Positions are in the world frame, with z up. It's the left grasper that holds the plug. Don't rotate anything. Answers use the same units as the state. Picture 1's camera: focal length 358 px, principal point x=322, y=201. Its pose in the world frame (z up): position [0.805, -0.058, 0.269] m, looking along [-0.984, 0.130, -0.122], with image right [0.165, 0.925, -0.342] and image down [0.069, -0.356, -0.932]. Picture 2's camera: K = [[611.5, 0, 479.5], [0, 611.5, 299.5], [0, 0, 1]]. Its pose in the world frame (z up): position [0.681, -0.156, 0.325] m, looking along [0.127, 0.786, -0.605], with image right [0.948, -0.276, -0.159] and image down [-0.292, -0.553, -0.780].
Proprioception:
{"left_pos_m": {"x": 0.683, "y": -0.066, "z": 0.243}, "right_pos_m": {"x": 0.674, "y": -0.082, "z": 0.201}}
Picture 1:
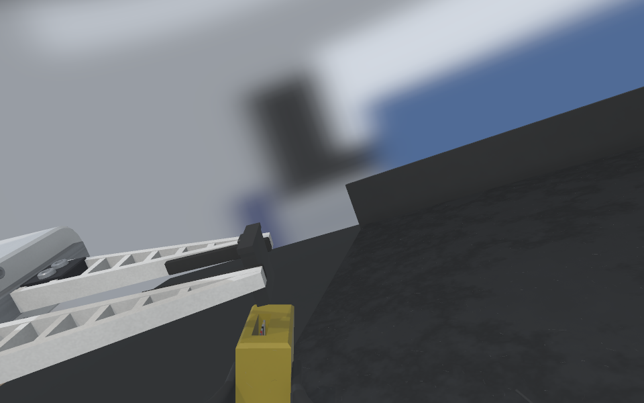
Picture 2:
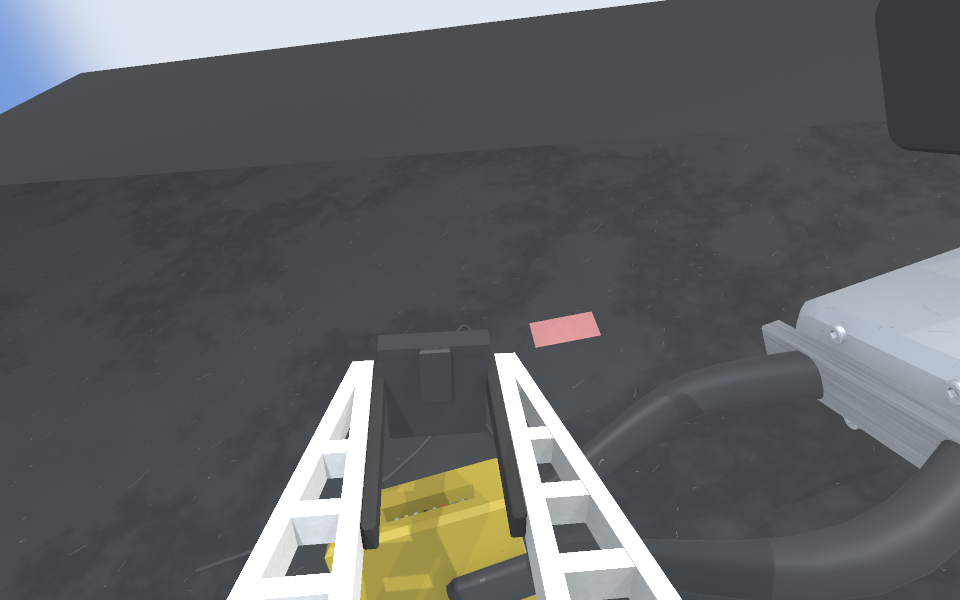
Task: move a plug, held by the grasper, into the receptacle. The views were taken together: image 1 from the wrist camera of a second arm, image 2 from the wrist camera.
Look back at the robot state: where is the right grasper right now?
{"x": 0.674, "y": -0.082, "z": 0.201}
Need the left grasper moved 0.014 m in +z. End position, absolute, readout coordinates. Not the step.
{"x": 0.683, "y": -0.066, "z": 0.257}
